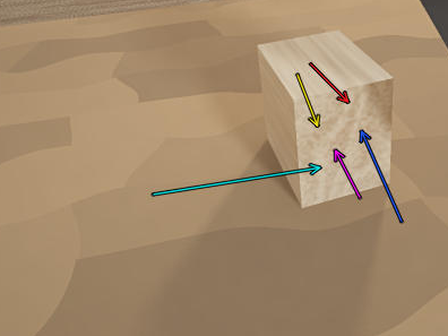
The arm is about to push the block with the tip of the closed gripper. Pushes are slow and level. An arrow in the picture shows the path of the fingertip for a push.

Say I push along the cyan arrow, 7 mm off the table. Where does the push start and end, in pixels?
From (153, 194) to (319, 167)

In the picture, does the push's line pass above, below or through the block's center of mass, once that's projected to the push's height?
Below it

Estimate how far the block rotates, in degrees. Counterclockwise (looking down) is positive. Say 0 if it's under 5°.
44
